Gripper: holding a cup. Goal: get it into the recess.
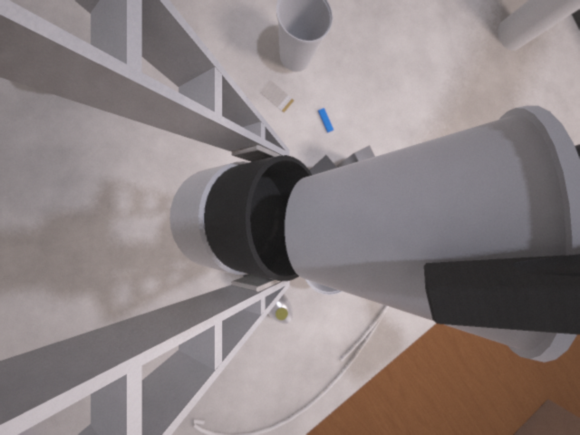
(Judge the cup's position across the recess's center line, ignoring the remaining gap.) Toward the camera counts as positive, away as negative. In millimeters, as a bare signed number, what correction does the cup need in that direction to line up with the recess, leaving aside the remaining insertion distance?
3

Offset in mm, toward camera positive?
-3 mm
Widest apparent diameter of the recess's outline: 116 px
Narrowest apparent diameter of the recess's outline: 70 px
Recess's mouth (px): (293, 218)
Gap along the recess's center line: 7 mm
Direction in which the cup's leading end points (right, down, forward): [-0.86, 0.02, 0.51]
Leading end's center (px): (311, 227)
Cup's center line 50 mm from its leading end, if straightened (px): (478, 233)
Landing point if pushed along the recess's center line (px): (296, 227)

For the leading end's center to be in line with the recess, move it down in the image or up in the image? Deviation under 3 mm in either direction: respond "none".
Up

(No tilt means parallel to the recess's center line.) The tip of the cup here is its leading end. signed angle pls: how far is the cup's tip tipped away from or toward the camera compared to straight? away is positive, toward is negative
-7°

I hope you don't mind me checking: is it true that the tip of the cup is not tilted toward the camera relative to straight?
No
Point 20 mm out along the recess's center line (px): (338, 218)
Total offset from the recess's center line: 5 mm
